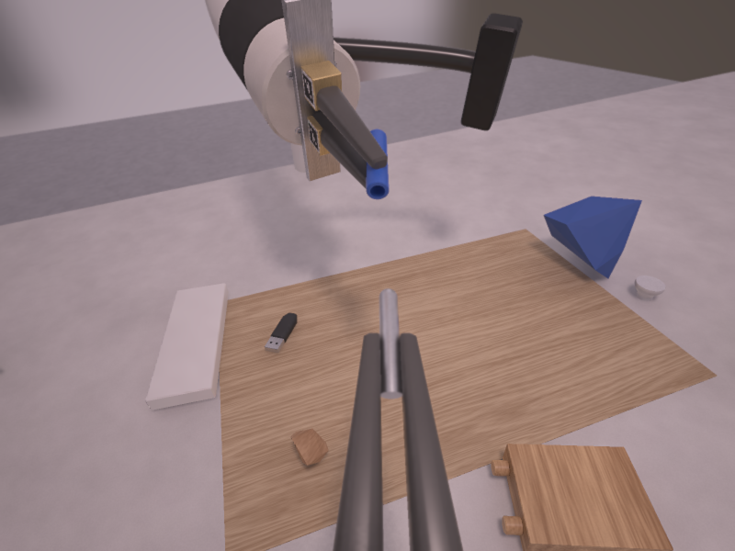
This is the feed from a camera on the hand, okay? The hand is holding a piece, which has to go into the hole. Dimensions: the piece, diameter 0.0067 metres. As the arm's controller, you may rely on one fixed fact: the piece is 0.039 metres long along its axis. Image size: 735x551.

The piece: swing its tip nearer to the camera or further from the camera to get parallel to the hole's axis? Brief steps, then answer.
Tip at x=388, y=290
30 mm back along its center line: x=390, y=368
If it were straight, that would be at x=390, y=367
The difference has a component of 1.2 px further from the camera
At about 1.35 px/mm, that's 1.2 / 1.35 = 0.9 mm
Its rear end leans asin(0.9 / 30) = 2° that way, so its tip points nearer to the camera
Answer: Further
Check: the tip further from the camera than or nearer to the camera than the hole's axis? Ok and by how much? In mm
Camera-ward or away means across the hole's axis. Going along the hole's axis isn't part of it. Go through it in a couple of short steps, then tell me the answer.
Tip at x=388, y=290, hole at x=377, y=191
Gap along the axis ≈ 58.1 mm
Pushed straight in, it lands at x=384, y=186
Its miss has a component of 4.4 px nearer to the camera
Scale that way ≈ 1.73 px/mm
Offset = 4.4 / 1.73 = 2.5 mm
Answer: 2.5 mm nearer
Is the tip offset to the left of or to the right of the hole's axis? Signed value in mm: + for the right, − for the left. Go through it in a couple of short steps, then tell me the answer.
Tip at x=388, y=290, hole at x=377, y=191
Gap along the axis ≈ 58.1 mm
Pushed straight in, it lands at x=384, y=186
Its miss has a component of 6.9 px to the right
Scale that way ≈ 2.18 px/mm
Offset = 6.9 / 2.18 = 3.2 mm
Answer: 3.2
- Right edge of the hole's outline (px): x=385, y=191
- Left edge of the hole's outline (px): x=370, y=191
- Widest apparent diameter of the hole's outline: 15 px
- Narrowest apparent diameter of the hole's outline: 12 px
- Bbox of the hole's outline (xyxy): [370, 185, 385, 197]
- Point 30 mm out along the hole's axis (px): x=378, y=238
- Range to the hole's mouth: 18.2 cm
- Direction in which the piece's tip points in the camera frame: [0.00, -0.81, 0.59]
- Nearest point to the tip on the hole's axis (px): x=379, y=294
